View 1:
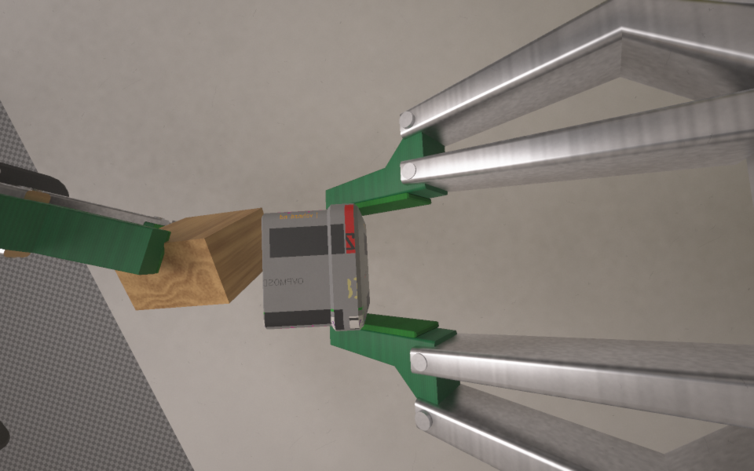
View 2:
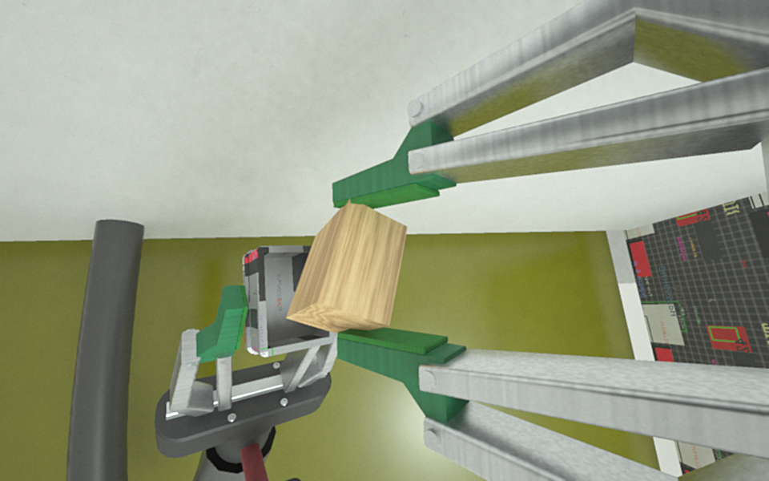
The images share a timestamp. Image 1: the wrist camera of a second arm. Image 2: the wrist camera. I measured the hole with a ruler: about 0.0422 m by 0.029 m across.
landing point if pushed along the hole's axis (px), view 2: (314, 286)
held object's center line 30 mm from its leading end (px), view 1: (182, 256)
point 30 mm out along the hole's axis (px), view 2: (322, 294)
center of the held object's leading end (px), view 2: (328, 283)
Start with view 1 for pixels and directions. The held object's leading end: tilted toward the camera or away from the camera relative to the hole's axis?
toward
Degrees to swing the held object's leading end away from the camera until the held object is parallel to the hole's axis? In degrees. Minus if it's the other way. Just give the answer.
9
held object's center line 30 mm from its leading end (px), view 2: (357, 266)
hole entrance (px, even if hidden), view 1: (288, 268)
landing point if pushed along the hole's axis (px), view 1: (291, 247)
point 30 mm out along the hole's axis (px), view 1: (210, 272)
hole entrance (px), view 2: (298, 296)
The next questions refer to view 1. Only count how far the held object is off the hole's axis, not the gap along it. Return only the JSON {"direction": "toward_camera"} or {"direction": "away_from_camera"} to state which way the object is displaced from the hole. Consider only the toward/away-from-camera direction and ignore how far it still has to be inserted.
{"direction": "away_from_camera"}
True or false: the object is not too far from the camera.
False
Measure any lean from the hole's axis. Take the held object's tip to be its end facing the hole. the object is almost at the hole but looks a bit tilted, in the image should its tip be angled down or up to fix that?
its tip should be angled down.
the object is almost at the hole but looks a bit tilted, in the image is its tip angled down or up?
its tip is angled up.
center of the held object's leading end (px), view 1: (247, 249)
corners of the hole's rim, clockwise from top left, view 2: (264, 252), (323, 251), (329, 336), (267, 349)
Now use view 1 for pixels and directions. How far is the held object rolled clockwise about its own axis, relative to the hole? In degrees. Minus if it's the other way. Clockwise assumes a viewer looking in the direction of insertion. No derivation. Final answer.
25
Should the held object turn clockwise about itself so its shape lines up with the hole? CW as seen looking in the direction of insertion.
no
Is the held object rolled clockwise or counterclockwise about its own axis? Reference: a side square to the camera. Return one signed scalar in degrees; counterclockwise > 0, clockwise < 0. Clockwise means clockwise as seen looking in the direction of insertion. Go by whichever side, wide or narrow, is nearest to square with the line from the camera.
-20
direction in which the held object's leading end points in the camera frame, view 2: [-0.50, 0.33, 0.80]
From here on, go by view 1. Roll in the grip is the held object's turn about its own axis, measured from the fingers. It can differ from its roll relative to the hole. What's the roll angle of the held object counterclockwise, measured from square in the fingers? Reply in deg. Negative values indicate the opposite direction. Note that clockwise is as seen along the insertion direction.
-24
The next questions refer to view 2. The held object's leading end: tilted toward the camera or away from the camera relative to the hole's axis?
away
